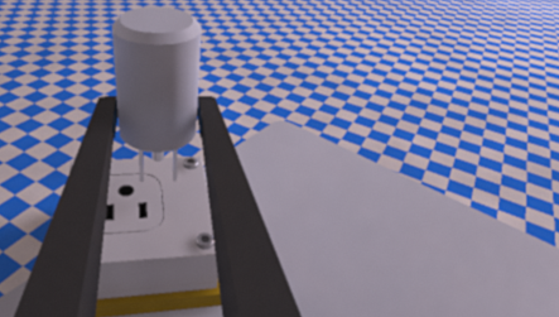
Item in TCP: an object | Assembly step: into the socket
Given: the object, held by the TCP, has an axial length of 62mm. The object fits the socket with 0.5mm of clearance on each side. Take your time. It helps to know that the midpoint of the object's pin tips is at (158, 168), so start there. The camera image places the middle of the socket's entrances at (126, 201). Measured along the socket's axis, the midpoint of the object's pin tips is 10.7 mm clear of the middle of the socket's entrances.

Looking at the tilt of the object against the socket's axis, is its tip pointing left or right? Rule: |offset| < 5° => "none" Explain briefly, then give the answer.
Tip at (158, 168)
50 mm back along its center line: (157, 54)
If it were straight, that would be at (161, 57)
The difference has a component of 3.5 px left
At about 3.0 px/mm, that's 3.5 / 3.0 = 1.2 mm
Its rear end leans asin(1.2 / 50) = 1° that way, so its tip points right
Final answer: none
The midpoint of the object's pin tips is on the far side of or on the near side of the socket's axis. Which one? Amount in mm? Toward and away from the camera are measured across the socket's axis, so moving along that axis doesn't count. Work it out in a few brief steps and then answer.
Tip at (158, 168), socket at (126, 201)
Gap along the axis ≈ 10.7 mm
Pushed straight in, it lands at (157, 186)
Its miss has a component of 13.5 px to the far side
Scale that way ≈ 1.81 px/mm
Offset = 13.5 / 1.81 = 7.5 mm
Final answer: 7.5 mm to the far side
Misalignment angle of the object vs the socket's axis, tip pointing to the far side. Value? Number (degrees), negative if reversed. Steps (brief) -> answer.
If it were straight, the object would be seen about 47° from end-on
It's seen about 50° from end-on
Its rear end leans 50 - 47 = 3° to the far side, so its tip points to the near side
Final answer: -3
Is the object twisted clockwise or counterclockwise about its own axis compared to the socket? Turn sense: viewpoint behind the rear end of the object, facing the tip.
clockwise
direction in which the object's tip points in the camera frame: [-0.05, 0.83, 0.56]
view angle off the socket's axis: 43°
